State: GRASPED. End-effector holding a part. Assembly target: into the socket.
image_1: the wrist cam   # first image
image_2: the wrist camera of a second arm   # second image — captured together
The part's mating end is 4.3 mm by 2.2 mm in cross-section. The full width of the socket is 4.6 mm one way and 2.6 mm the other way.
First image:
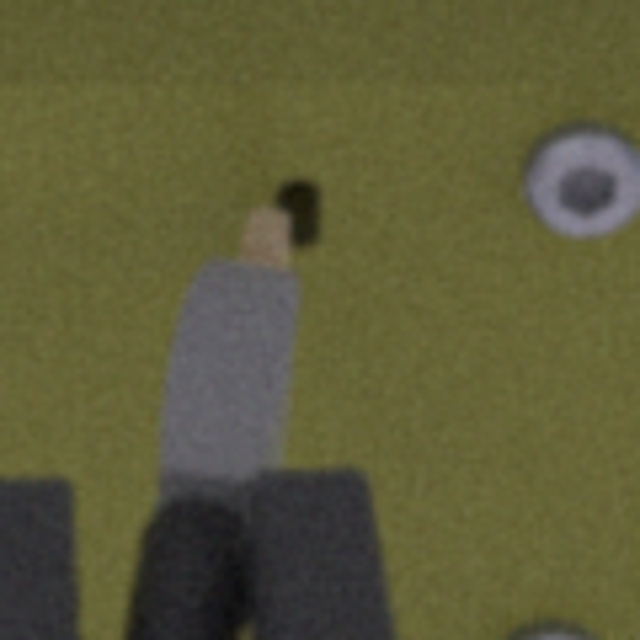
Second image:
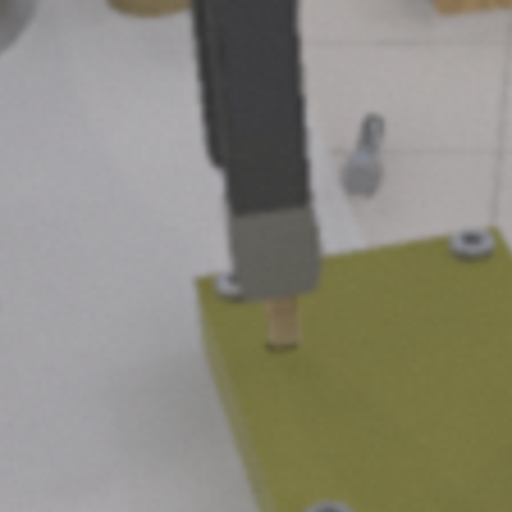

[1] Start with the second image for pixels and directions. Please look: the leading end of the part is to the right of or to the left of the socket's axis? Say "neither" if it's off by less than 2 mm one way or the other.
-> neither
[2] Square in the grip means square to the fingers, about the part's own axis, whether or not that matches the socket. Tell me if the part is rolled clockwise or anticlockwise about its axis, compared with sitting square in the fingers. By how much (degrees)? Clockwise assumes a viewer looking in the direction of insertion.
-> 4° clockwise
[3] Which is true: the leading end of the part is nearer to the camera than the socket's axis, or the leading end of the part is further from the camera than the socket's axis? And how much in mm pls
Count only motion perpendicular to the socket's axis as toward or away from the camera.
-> 2 mm nearer
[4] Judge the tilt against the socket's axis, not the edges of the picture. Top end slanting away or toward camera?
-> toward
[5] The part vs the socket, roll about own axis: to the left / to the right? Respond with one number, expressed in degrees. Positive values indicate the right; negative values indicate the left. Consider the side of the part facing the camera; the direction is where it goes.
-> -4
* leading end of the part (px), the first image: (267, 240)
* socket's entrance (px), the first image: (297, 215)
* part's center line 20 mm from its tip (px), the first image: (220, 457)
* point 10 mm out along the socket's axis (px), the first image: (306, 324)
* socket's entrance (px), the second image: (282, 345)
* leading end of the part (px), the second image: (286, 339)
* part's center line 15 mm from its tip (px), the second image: (275, 256)
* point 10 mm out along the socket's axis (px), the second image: (276, 283)
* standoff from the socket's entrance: 2 mm
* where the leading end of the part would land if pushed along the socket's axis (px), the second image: (287, 351)
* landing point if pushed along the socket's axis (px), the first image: (266, 219)
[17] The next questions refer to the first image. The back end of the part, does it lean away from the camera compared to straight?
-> No
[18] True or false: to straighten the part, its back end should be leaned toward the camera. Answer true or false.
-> false
